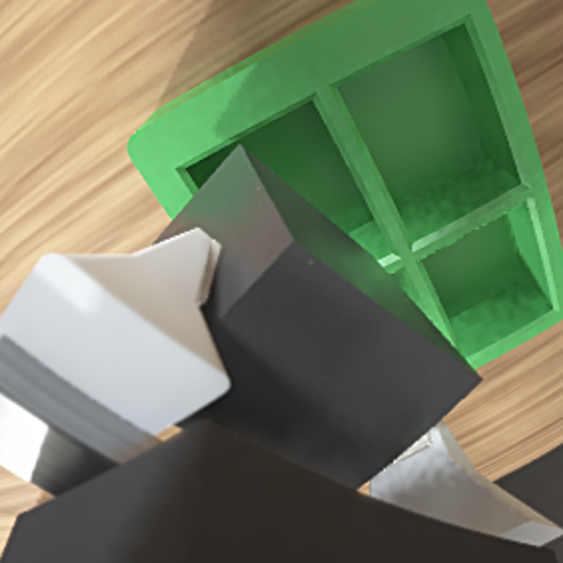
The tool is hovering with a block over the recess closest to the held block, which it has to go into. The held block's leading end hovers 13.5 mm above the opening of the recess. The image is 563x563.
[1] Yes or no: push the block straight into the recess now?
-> No. Swing the block's back end 10.4° left and 4.2° farther from the camera, pivoting on its leading end. Turn it 17.8° clockwise, as seen from its back end. Shift the block 9 mm right and 4 mm closer to the camera. Then guide it straight in.

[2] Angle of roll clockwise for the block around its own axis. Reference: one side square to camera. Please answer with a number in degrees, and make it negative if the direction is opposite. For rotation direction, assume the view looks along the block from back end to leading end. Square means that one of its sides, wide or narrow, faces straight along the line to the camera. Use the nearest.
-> -28.1
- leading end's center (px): (266, 253)
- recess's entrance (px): (294, 217)
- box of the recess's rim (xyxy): [183, 101, 393, 310]
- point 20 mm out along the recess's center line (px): (298, 250)
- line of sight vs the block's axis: 28.1°
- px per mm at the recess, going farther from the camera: 2.9
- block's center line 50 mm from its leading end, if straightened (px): (268, 382)
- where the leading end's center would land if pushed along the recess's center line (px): (266, 231)
